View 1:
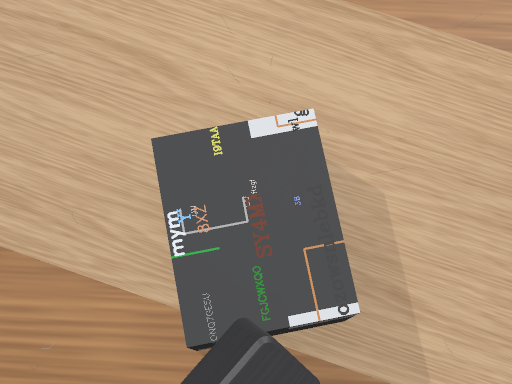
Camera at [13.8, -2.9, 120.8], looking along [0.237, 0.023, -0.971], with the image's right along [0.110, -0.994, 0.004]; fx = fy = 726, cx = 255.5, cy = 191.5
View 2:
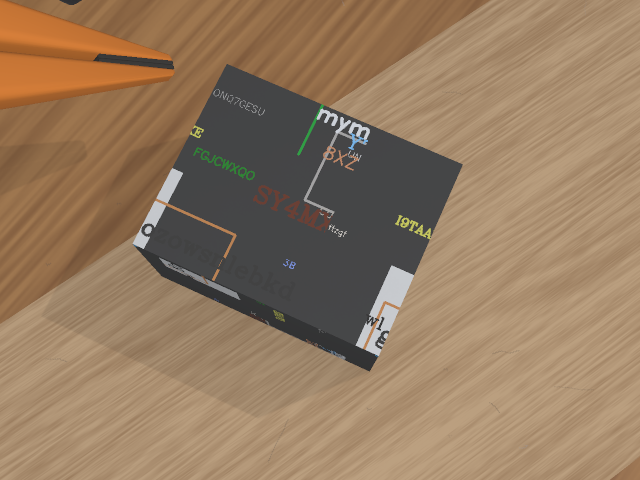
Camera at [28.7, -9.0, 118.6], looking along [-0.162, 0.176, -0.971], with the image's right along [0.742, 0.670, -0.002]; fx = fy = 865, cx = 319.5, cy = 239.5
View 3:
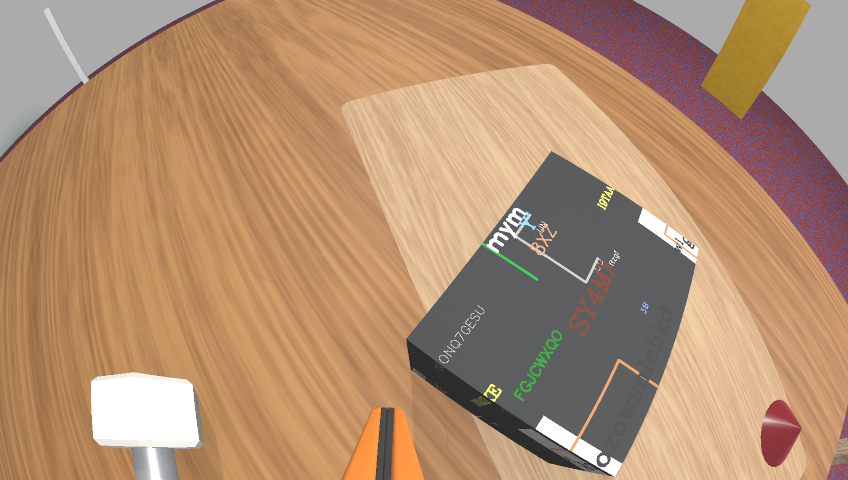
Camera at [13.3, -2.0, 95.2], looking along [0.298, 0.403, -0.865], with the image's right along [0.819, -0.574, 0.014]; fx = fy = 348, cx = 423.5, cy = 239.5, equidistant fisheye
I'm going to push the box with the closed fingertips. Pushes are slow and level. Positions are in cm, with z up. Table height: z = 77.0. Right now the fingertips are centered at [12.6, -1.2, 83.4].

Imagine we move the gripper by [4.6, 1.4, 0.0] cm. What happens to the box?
It slides, and turns clockwise by about 10° (seen from above).

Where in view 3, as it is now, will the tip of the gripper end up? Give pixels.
[475, 305]
